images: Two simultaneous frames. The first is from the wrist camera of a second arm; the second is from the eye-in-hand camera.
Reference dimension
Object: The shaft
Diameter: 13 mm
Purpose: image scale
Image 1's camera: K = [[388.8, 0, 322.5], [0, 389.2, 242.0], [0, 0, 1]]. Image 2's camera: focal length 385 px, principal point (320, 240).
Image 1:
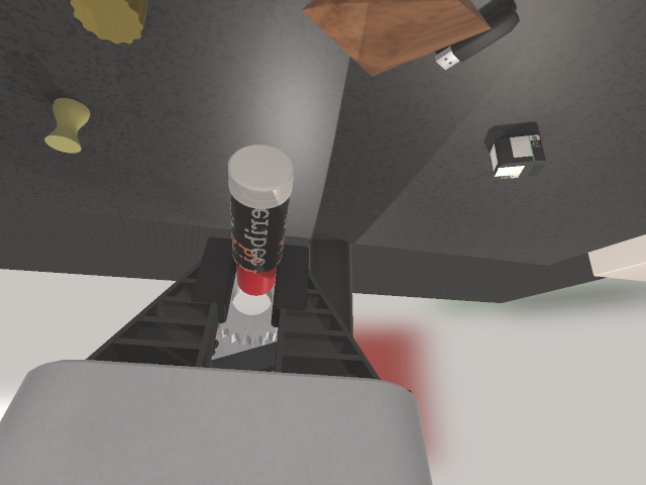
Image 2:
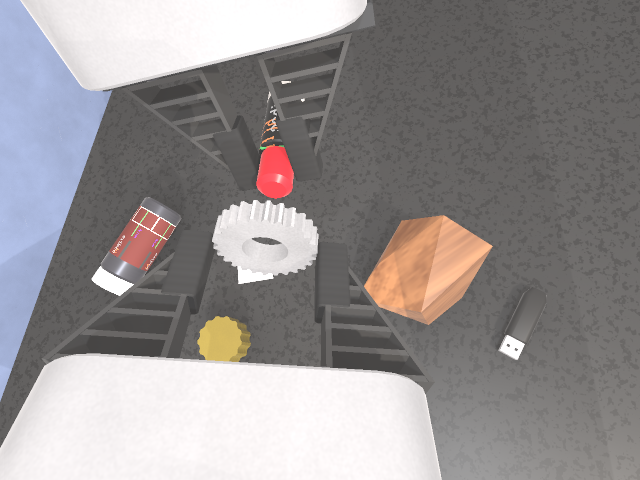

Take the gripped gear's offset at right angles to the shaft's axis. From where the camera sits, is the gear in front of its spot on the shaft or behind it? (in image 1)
behind
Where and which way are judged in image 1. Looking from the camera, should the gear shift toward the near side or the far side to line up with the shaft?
Near side
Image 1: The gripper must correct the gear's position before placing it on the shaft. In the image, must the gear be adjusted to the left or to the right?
To the right
